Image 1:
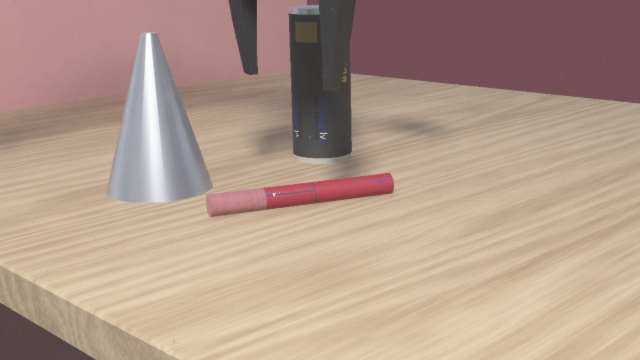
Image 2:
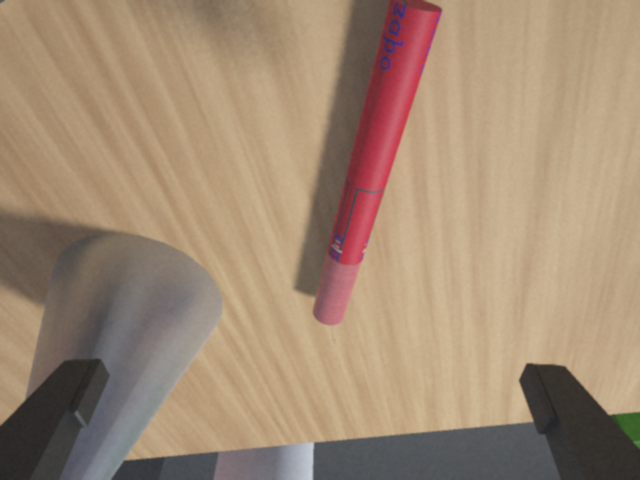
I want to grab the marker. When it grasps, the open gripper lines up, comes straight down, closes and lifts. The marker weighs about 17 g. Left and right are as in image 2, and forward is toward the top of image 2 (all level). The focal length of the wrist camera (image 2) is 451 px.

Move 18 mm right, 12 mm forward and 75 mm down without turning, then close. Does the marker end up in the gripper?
No.
